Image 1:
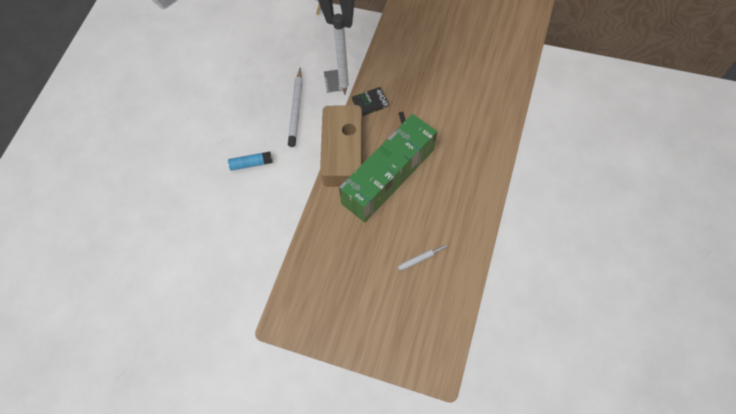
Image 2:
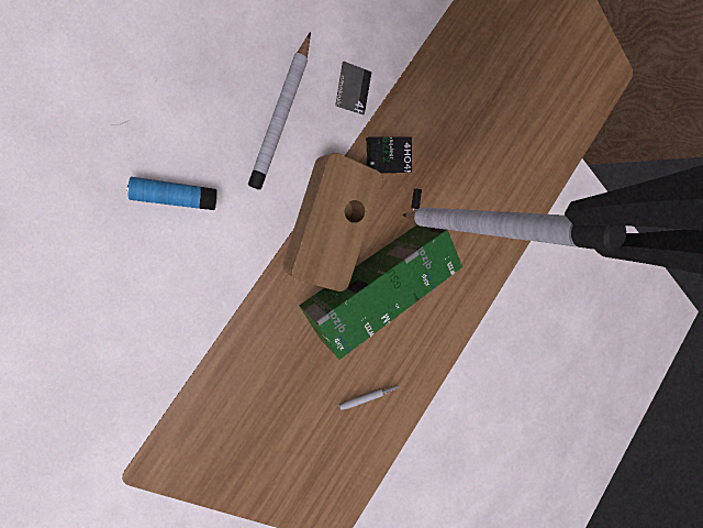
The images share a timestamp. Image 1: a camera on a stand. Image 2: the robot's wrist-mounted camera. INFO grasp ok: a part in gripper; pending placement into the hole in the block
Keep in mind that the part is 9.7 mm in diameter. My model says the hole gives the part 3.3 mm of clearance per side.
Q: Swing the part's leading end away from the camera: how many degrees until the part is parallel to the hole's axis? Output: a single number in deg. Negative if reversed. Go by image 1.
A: 0.0
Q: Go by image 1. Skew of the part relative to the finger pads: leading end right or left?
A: left
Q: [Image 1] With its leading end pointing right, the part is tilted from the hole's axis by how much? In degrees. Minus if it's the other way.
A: -0.1
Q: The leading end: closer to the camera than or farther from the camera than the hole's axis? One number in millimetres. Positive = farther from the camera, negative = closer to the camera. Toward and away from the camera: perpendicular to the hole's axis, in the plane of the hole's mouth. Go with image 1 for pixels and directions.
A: 0.9
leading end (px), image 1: [345, 94]
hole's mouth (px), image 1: [348, 129]
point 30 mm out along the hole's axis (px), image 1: [347, 115]
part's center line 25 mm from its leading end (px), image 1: [343, 80]
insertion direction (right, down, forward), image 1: [0.02, 0.42, 0.91]
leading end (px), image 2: [403, 214]
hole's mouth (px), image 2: [354, 211]
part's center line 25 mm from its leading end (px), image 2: [430, 217]
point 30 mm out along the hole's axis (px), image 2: [374, 213]
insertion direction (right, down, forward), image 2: [-0.41, -0.17, 0.90]
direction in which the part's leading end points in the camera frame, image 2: [-0.41, -0.17, 0.90]
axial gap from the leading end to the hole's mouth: 66.7 mm
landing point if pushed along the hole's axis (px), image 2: [354, 210]
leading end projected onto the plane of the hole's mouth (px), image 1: [348, 129]
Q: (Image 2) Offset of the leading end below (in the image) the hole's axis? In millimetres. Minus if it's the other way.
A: -1.0
